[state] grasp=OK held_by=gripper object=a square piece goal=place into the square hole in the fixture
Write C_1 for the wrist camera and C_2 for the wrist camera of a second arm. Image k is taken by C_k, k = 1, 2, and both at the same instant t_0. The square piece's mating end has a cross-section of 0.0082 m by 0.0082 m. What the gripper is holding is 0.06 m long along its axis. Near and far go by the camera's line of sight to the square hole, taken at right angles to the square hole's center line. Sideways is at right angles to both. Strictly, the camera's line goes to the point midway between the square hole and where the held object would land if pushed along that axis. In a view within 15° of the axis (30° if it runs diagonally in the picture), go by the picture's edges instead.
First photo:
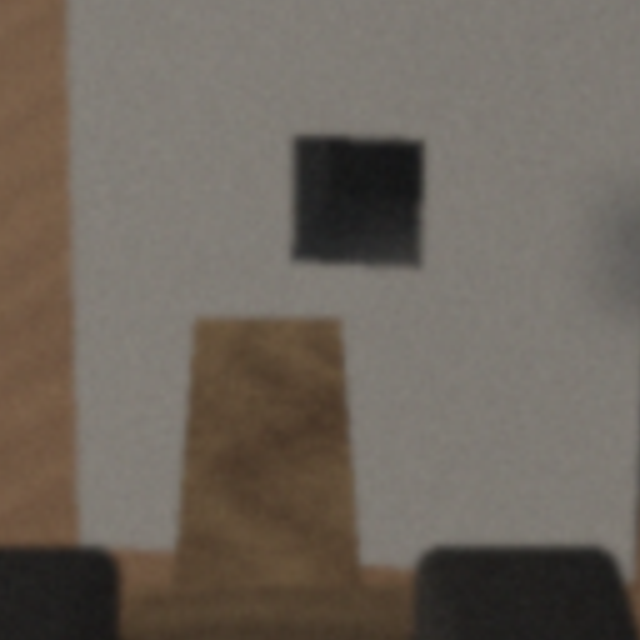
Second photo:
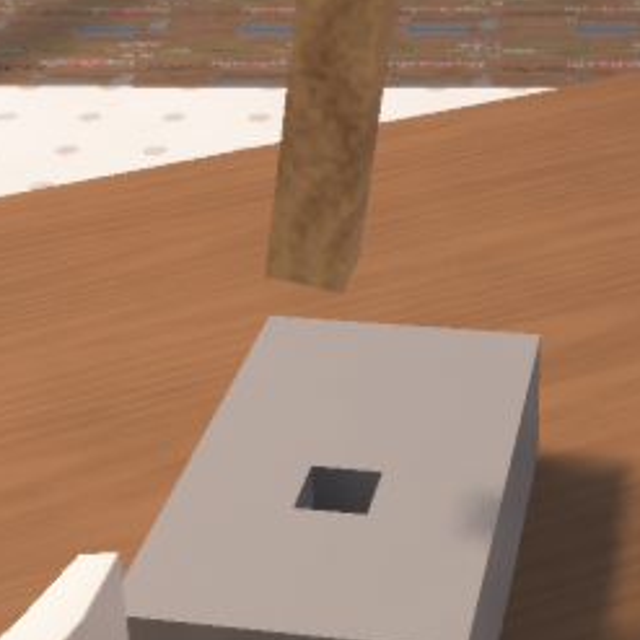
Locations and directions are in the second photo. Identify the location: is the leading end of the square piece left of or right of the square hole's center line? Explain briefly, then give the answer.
Tip at (313, 267), square hole at (338, 489)
Gap along the axis ≈ 30.2 mm
Pushed straight in, it lands at (328, 501)
Its miss has a component of 11.3 px left
Scale that way ≈ 8.65 px/mm
Offset = 11.3 / 8.65 = 1.3 mm
=> Left
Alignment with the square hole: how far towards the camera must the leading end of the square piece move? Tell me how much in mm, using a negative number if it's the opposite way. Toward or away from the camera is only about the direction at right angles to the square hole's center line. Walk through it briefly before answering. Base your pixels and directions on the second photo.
The second photo: tip at (313, 267), square hole at (338, 489)
The first photo: tip at (267, 387), square hole at (357, 201)
Let g be the gap along the axis, d the offset away from the second photo's camera, and s the offset to the right in the second photo
s ≈ -1.3 mm
In the second photo it looks 23.4 mm out along the axis: 0.82 g + 0.57 d = 23.4
In the first photo it looks 11.5 mm out along the axis: 0.3 g - 0.71 d - 0.64 s = 11.5
Solving: g = 30.1 mm, d = -2.3 mm
=> -2.3
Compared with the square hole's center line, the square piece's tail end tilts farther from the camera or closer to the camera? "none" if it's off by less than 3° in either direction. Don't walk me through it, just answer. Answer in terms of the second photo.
none
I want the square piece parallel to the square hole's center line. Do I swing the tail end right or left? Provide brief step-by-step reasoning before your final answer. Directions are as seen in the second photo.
Tip at (313, 267)
20 mm back along its center line: (335, 90)
If it were straight, that would be at (301, 87)
The difference has a component of 34.0 px right
At about 10.14 px/mm, that's 34.0 / 10.14 = 3.4 mm
Its tail end leans asin(3.4 / 20) = 10° that way, so its tip points left
=> Left
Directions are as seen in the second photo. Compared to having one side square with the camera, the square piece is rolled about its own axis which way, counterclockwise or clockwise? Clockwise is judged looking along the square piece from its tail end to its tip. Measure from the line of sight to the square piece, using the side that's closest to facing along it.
Clockwise
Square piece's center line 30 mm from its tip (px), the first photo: (267, 595)
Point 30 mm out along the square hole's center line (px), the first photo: (280, 345)
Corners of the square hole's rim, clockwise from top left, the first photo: (291, 133), (425, 139), (422, 269), (291, 262)
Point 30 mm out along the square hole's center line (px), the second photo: (324, 259)
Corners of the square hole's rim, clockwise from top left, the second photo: (311, 465), (382, 471), (367, 514), (292, 508)
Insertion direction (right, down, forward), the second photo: [0.02, 0.86, 0.50]
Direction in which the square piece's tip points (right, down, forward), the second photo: [-0.15, 0.84, 0.52]
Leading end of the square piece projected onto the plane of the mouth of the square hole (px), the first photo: (346, 238)
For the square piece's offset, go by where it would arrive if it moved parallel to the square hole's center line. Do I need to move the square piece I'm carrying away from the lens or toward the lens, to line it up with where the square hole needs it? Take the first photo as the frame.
I need to move it toward the lens.
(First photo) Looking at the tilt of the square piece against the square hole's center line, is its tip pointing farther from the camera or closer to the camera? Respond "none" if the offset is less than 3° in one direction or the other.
Farther
